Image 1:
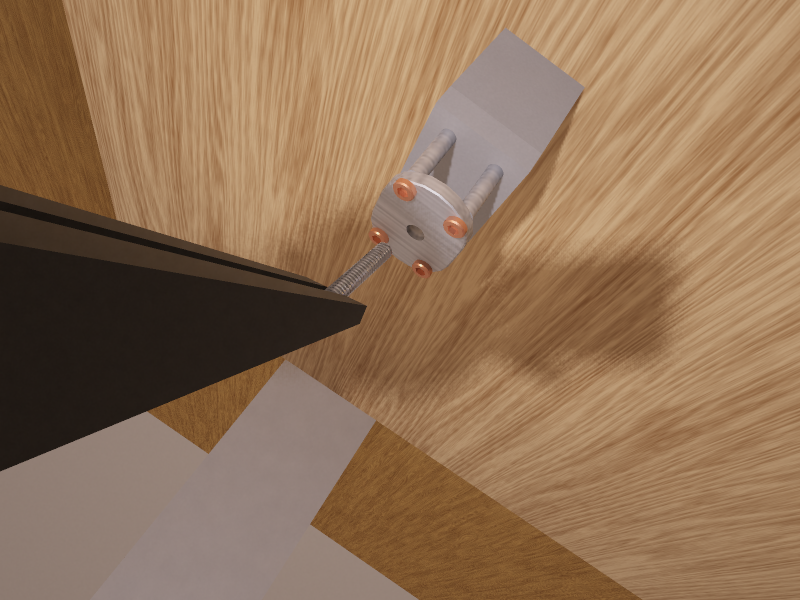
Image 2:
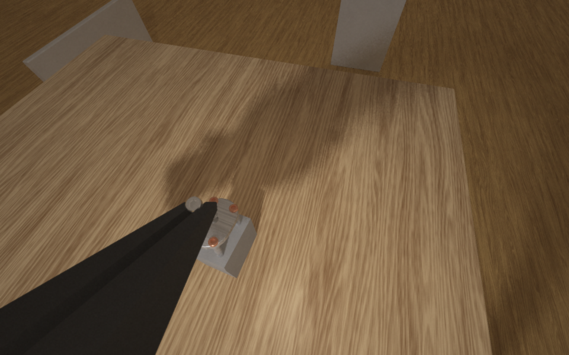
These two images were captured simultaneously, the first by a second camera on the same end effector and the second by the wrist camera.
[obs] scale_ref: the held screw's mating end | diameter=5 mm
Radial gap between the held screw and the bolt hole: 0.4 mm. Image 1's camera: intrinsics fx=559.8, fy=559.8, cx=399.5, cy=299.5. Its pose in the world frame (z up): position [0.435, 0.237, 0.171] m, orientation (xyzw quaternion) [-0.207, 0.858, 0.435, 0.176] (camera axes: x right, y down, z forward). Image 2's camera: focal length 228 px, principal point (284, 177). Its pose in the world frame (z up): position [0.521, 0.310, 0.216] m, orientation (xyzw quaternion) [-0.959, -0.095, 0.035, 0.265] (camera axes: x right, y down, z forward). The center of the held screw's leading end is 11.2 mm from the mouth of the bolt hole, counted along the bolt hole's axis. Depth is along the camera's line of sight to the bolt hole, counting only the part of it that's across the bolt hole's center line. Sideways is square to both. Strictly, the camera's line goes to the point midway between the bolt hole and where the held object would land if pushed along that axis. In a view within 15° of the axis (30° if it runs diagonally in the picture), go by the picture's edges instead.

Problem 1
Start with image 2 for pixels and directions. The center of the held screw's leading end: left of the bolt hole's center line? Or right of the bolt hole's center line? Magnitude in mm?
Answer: Right, 1.2 mm
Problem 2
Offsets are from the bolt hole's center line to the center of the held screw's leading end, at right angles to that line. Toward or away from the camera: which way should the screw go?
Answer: Away from the camera
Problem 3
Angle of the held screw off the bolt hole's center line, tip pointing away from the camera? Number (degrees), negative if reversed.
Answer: 16
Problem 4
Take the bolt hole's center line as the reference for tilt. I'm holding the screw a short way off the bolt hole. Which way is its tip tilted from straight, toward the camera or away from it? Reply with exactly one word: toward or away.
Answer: away
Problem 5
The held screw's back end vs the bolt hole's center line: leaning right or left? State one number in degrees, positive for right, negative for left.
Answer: -11
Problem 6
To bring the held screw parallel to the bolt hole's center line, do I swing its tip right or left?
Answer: Left
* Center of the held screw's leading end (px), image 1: (384, 249)
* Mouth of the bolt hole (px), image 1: (415, 232)
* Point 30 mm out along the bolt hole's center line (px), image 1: (356, 310)
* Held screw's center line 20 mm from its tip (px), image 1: (344, 286)
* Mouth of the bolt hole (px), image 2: (214, 219)
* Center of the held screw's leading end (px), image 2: (214, 215)
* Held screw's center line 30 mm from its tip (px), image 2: (197, 206)
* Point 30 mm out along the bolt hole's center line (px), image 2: (202, 195)
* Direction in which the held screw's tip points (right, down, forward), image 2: [0.00, 0.31, 0.95]
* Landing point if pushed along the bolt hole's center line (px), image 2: (217, 222)
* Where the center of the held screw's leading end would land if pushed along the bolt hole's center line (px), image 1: (406, 222)
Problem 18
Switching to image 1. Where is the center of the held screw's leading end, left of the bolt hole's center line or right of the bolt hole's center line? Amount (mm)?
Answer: Left, 3.7 mm
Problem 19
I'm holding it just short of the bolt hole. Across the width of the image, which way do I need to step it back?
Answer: To the right.
